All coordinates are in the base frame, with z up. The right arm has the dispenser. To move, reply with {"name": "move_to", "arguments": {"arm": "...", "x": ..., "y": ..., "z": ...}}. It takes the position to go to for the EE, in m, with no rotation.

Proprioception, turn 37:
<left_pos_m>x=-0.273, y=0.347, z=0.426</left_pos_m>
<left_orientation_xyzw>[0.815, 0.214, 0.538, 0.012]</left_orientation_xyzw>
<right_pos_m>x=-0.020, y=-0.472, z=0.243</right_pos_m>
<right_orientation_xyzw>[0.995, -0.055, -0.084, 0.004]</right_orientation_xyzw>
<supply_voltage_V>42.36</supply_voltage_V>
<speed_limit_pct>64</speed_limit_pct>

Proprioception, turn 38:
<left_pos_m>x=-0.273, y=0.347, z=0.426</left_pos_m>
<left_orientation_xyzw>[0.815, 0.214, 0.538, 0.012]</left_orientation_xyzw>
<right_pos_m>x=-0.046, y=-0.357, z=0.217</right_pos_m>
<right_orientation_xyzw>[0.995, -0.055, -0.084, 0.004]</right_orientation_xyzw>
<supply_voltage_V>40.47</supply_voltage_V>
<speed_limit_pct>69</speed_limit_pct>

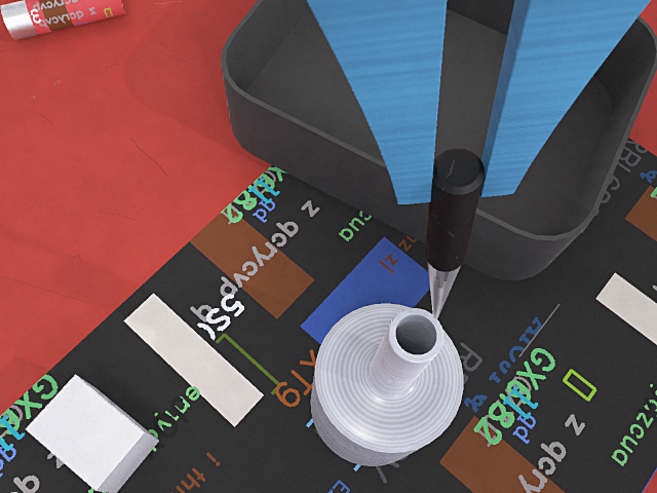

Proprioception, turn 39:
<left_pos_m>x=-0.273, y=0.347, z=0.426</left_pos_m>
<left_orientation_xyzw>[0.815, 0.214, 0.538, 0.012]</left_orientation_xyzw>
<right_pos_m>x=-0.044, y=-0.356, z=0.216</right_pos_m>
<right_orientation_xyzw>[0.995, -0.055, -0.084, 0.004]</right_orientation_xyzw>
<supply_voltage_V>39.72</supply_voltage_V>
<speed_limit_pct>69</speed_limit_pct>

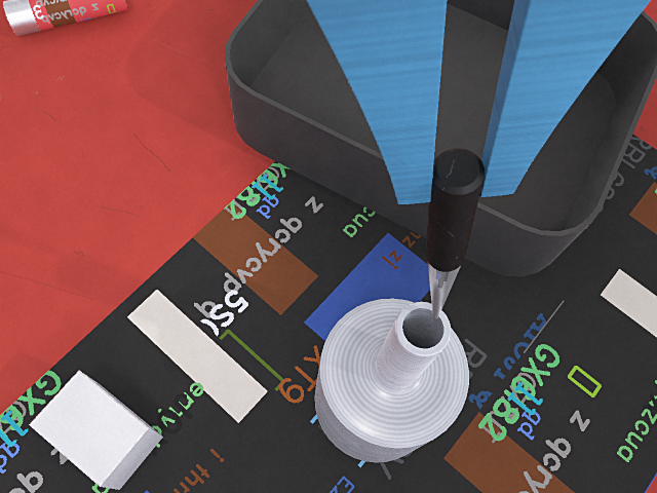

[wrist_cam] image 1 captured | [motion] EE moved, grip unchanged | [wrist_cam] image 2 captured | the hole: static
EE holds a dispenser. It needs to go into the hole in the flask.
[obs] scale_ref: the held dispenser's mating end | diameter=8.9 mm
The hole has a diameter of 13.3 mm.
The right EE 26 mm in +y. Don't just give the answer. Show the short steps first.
Now at x=-0.044, y=-0.356, z=0.216
Move by x=0.000, y=0.026, z=0.000
x: -0.044 + 0.000 = -0.044
y: -0.356 + 0.026 = -0.330
z: 0.216 + 0.000 = 0.216
Answer: {"name": "move_to", "arguments": {"arm": "right", "x": -0.044, "y": -0.330, "z": 0.216}}
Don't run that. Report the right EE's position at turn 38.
x=-0.046, y=-0.357, z=0.217
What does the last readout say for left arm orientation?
[0.815, 0.214, 0.538, 0.012]
